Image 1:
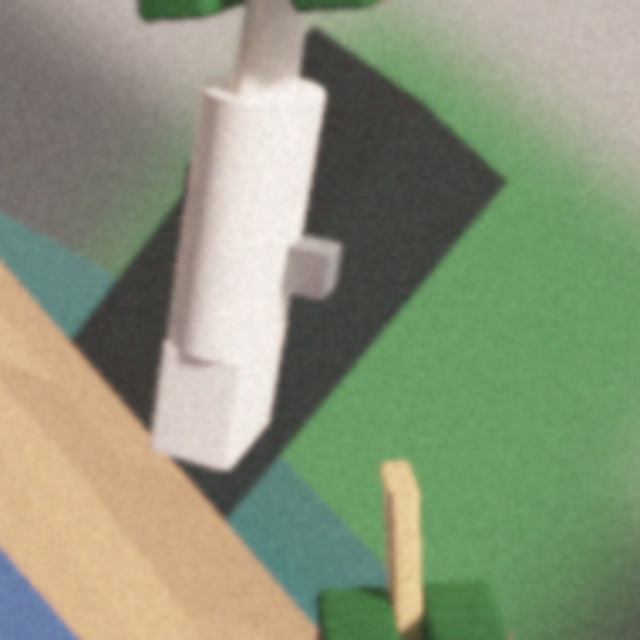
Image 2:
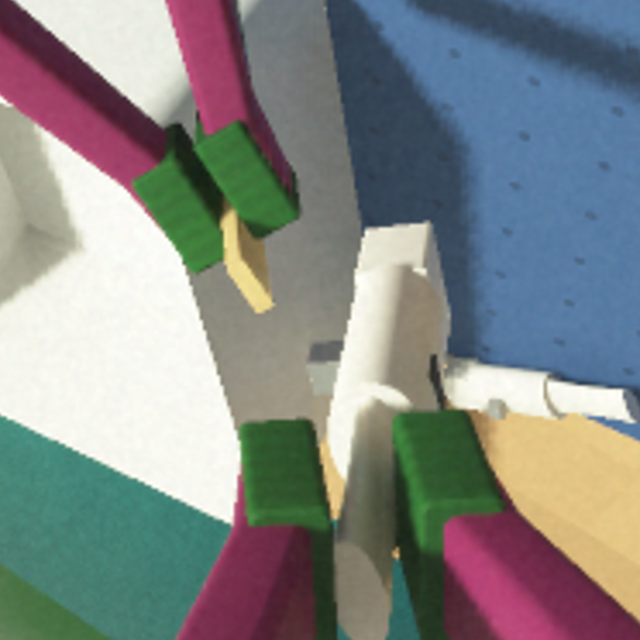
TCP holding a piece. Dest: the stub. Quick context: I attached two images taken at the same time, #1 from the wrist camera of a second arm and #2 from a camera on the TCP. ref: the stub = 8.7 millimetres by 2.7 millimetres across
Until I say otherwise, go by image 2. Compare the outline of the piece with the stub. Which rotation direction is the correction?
Counterclockwise

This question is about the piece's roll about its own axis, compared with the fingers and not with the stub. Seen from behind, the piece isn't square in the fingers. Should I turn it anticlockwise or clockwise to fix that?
clockwise

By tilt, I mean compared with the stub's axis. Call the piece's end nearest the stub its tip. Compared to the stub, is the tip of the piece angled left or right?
Right.

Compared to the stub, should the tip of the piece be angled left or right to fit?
Left.

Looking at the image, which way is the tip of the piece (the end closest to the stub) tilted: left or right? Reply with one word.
right

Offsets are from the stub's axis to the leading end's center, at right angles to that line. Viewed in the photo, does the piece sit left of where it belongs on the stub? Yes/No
No

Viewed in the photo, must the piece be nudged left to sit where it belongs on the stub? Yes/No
Yes
